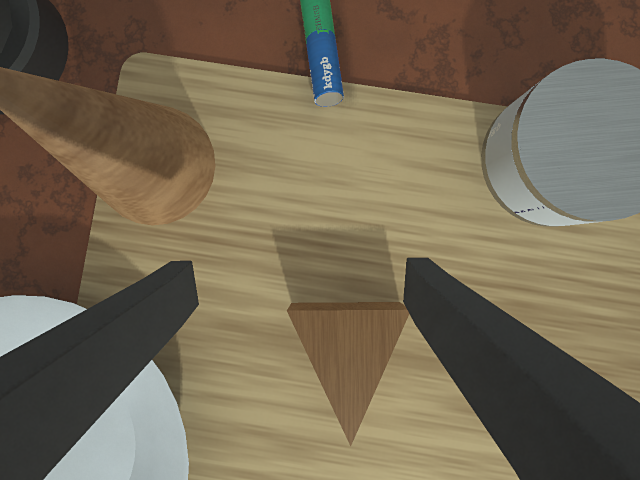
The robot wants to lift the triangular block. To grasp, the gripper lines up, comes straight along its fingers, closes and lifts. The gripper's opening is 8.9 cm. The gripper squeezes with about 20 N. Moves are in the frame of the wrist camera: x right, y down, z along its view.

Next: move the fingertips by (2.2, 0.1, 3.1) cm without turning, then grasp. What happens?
The fingers miss it, and close on air.

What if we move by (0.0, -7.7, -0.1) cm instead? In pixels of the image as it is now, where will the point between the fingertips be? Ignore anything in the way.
(299, 99)
